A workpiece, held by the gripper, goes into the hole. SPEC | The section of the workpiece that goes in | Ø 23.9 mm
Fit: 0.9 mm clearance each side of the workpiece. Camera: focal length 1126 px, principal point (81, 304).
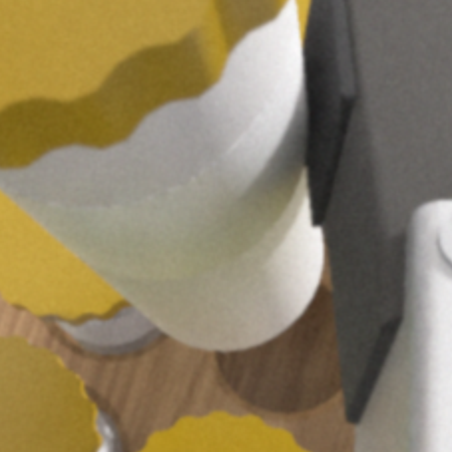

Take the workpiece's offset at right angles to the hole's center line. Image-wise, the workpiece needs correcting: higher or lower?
Lower

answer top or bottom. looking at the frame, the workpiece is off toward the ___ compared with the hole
top

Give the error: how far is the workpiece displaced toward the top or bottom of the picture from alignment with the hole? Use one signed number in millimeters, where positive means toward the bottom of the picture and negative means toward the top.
-2 mm

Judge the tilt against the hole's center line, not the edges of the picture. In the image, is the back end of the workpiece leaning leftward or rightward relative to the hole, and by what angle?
Leftward, 6°

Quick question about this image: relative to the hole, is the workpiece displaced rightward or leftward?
It's displaced leftward.
